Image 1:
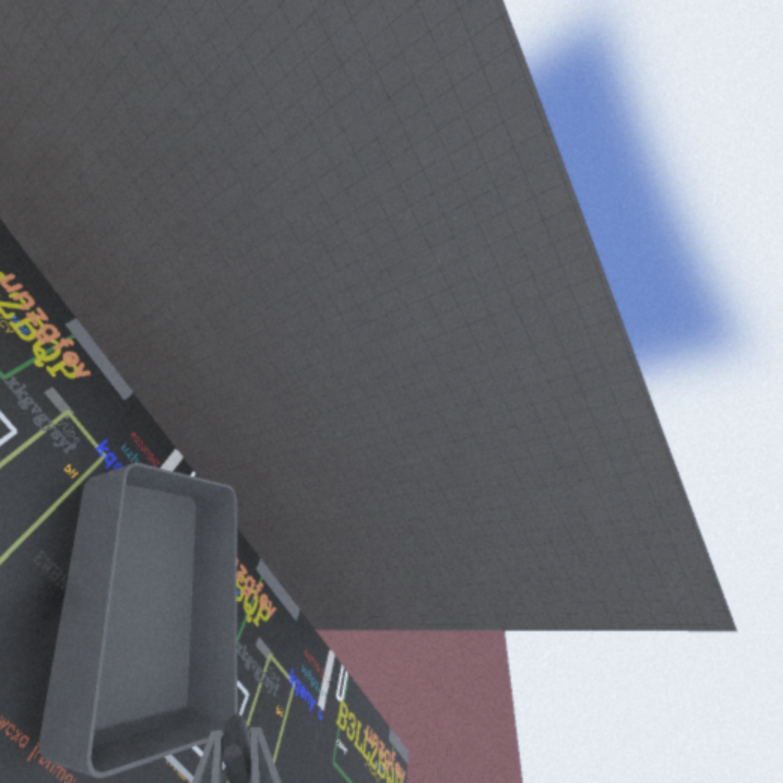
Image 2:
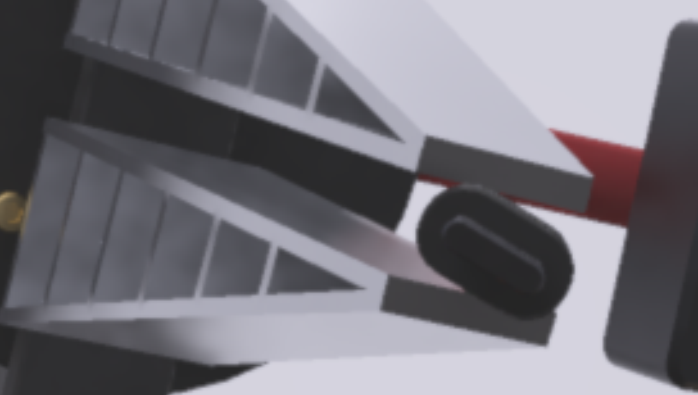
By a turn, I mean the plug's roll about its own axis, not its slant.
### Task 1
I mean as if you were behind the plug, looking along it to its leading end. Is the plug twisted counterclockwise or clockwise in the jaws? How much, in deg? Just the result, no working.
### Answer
16° counterclockwise
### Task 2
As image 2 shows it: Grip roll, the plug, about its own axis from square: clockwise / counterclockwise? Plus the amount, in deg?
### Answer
16° clockwise
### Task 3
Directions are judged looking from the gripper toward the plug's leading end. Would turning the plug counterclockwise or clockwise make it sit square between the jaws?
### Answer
Clockwise
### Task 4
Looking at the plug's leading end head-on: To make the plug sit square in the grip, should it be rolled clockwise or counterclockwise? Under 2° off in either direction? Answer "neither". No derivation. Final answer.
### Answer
Counterclockwise
